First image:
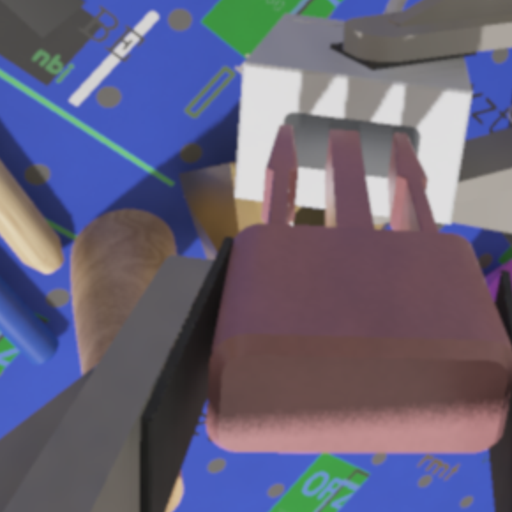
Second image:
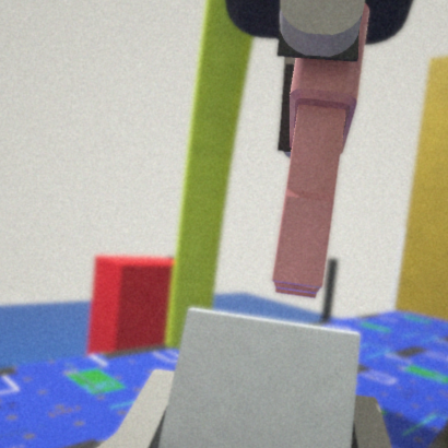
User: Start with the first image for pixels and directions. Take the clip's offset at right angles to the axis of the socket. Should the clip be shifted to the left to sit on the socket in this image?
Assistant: No

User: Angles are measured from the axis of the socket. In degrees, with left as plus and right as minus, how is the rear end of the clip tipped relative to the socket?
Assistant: -8.0°

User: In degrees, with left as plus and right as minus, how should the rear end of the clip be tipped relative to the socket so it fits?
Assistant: +8.0°

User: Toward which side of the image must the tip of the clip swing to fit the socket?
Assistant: Right

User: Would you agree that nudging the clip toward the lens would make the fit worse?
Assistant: Yes
